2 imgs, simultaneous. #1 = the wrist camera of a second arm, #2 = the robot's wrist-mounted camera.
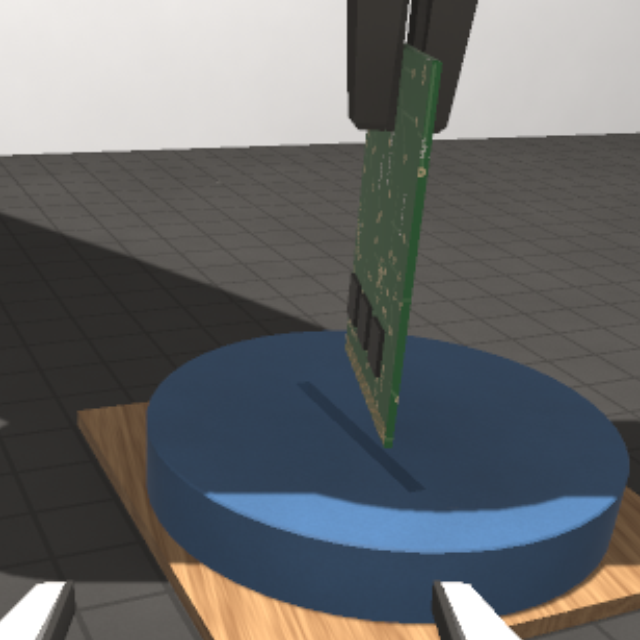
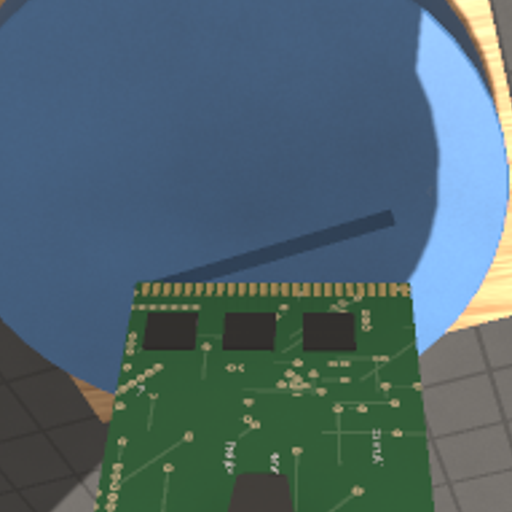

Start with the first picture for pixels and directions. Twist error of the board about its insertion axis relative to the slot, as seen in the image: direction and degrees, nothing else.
clockwise 19°
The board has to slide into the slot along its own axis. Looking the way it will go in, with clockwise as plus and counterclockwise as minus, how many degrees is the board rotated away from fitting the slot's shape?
+19°
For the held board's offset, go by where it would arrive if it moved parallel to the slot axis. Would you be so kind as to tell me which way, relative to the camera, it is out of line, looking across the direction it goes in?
Toward the camera
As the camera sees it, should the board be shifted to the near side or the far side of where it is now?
the far side
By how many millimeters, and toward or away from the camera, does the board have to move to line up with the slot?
2.1 mm away from the camera.
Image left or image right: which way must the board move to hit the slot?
Image left
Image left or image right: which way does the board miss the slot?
Image right
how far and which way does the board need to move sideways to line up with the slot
1.5 mm left
